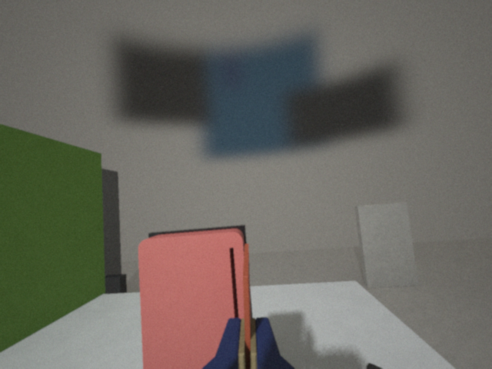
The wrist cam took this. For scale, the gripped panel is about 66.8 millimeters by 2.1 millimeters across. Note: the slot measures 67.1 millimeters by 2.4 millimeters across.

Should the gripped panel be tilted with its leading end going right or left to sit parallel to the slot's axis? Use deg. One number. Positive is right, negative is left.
1
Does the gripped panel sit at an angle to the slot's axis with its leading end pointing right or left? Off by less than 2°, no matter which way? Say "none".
none
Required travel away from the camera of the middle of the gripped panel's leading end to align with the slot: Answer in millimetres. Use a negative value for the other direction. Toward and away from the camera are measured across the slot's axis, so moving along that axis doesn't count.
5
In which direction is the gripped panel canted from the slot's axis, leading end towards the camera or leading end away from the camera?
Towards
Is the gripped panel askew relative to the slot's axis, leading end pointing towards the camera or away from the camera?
Towards
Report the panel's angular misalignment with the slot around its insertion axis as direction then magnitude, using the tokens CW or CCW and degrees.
CW 3
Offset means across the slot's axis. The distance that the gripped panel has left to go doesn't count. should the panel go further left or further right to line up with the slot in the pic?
further left
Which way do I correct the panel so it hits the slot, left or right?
left
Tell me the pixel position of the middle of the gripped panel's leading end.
(248, 304)
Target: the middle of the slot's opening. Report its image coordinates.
(235, 307)
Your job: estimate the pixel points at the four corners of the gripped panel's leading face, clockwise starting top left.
(244, 245), (248, 245), (252, 362), (248, 362)
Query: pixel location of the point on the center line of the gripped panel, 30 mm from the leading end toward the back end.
(248, 346)
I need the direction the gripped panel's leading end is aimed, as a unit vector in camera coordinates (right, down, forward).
[0.01, -0.04, 1.00]
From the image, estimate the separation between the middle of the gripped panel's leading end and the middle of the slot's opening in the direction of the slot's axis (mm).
5 mm
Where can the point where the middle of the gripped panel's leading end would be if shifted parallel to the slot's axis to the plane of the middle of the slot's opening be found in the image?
(248, 300)
